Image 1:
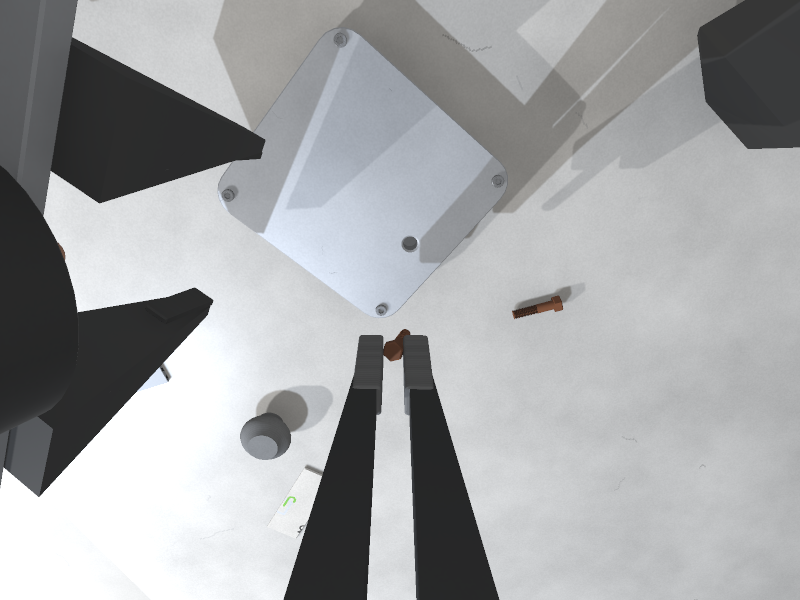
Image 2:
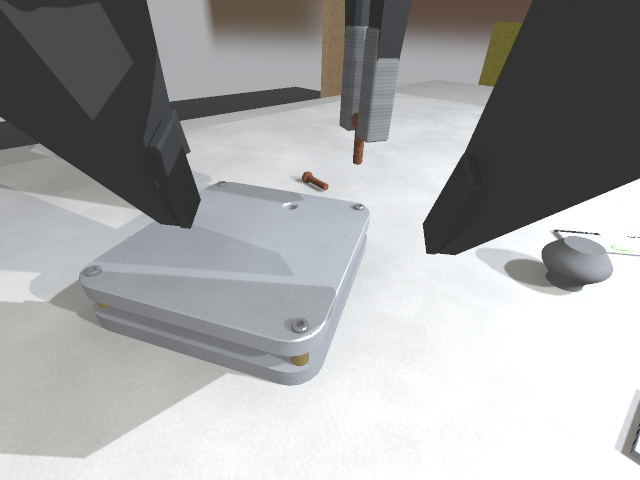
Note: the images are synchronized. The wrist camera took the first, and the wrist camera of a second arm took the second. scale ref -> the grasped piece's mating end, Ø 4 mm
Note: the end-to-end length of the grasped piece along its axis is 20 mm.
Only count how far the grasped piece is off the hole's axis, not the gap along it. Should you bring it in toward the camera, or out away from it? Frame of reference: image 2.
In toward the camera
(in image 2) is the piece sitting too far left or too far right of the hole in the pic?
too far right
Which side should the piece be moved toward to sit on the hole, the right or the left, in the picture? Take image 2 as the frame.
left
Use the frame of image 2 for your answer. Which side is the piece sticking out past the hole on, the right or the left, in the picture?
right
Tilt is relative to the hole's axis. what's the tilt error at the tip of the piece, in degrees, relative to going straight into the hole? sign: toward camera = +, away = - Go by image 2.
-17°
